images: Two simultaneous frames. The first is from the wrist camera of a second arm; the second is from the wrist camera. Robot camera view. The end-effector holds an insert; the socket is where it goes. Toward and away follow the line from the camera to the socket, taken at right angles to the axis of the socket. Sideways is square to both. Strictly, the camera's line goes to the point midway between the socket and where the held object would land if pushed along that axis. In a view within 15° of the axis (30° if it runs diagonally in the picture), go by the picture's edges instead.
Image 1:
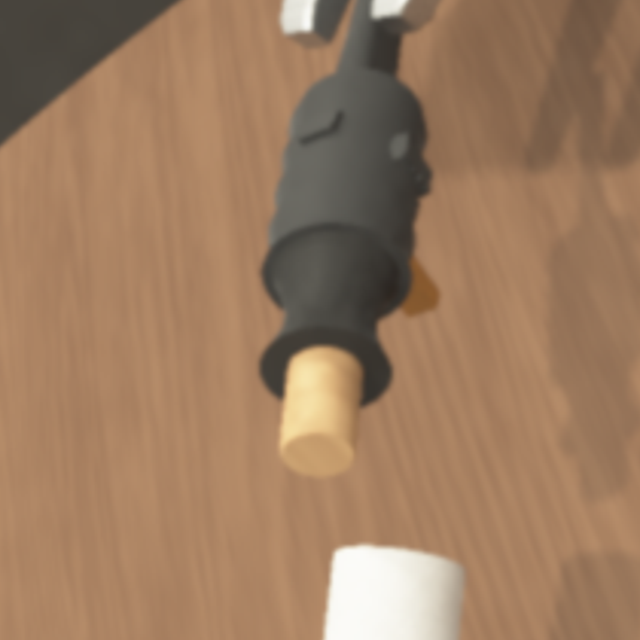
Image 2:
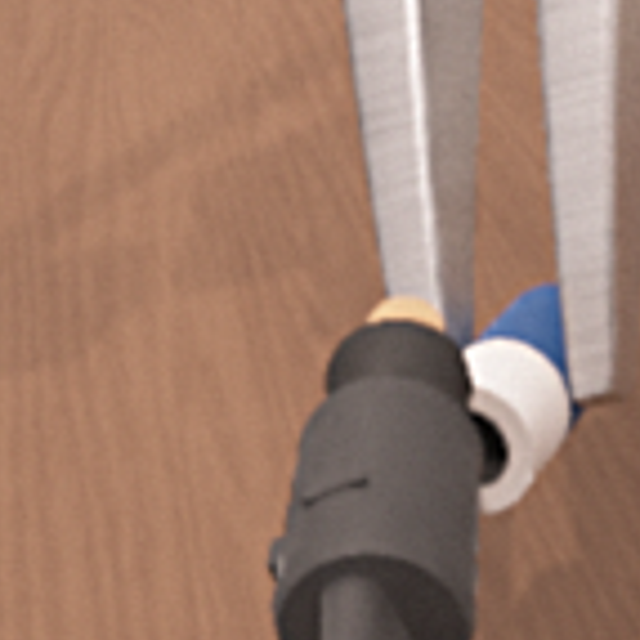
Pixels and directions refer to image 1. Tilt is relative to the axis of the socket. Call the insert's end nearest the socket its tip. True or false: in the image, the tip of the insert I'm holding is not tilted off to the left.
True
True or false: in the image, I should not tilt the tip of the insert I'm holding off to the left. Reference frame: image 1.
False
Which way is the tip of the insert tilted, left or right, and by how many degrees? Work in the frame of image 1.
Right, 4.6 degrees
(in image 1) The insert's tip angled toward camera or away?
toward
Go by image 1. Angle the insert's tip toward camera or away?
away
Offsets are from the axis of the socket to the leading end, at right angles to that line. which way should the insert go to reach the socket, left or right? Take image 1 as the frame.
right
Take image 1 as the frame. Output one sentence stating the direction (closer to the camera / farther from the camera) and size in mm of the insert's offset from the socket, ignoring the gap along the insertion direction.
The insert is 9 mm closer to the camera.
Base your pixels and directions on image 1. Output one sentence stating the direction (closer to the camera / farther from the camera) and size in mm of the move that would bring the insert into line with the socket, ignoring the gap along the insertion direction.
Move it 9 mm farther from the camera.
